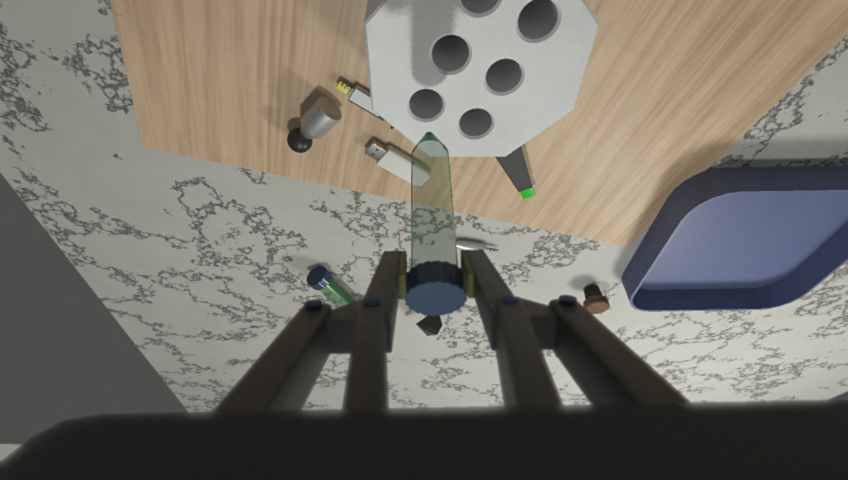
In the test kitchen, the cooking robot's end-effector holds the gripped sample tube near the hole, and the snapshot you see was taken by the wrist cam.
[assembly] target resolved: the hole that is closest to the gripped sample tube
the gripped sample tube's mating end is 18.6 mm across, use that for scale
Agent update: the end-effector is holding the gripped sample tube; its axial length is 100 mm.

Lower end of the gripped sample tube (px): (429, 135)
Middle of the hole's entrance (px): (425, 105)
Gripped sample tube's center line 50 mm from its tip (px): (431, 203)
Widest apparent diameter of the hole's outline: 34 px
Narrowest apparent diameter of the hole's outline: 30 px
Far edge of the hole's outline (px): (426, 120)
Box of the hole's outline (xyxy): [408, 90, 443, 120]
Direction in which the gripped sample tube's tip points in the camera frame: [-0.02, -0.76, 0.65]
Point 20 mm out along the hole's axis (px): (426, 126)
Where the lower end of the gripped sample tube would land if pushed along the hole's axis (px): (427, 103)
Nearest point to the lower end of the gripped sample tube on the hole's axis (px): (427, 137)

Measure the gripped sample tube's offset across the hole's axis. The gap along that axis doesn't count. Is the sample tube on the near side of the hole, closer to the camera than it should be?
Yes

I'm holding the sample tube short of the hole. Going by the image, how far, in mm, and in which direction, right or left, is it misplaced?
1.2 mm, right

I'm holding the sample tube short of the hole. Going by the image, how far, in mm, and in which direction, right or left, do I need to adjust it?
1.2 mm, left
